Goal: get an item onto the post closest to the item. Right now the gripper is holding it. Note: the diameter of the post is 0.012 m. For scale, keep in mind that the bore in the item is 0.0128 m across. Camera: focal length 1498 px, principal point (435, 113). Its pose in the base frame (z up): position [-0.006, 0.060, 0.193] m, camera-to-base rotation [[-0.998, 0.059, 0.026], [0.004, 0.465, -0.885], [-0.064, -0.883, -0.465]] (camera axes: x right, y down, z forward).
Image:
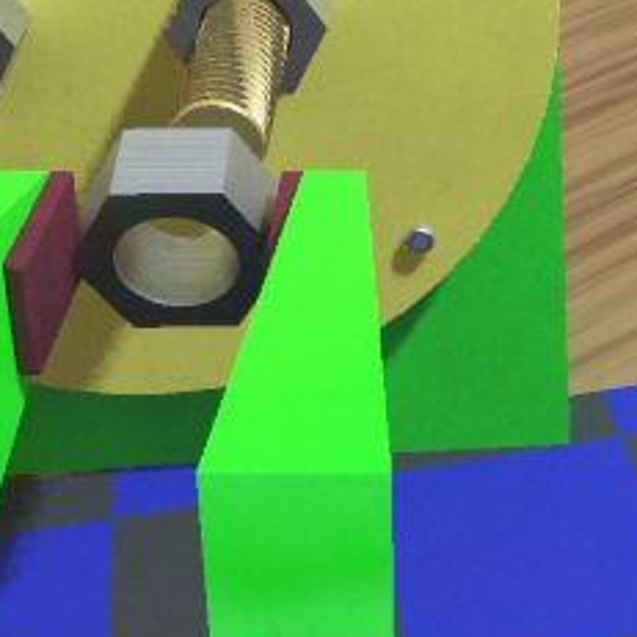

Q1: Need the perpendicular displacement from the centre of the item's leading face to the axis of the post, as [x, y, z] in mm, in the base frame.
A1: [-1.2, 0.0, -1.6]
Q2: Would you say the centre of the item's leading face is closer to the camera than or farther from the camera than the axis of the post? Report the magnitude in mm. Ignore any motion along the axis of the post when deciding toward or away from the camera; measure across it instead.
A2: Closer, 1 mm
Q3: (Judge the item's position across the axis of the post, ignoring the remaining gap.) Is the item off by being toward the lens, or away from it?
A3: Toward the lens, 1 mm.
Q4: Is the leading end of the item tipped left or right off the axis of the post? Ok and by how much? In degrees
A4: Left, 4.1°
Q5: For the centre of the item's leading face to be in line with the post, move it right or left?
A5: Right
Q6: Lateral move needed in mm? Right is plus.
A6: 2 mm
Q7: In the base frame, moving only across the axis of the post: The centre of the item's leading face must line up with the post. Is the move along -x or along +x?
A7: -x
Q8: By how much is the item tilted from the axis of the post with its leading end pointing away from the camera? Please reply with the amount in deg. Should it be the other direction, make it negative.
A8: -11.0
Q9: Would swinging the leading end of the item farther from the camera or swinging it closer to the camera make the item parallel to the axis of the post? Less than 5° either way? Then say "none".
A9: Farther
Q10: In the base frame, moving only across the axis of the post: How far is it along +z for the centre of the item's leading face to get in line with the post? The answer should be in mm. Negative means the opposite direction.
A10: -2
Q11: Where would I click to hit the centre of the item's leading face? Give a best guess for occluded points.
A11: (187, 195)
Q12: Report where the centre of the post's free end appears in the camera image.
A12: (215, 146)
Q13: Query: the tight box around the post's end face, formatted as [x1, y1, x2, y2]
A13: [166, 102, 265, 189]
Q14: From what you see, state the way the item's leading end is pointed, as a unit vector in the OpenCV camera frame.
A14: [-0.02, -0.63, 0.77]
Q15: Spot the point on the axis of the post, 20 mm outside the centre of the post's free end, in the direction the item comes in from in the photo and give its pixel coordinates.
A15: (191, 239)
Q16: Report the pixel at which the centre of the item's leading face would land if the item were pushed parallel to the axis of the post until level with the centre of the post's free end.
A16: (204, 135)
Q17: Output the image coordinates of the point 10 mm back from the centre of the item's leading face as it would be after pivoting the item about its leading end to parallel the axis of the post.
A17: (173, 245)
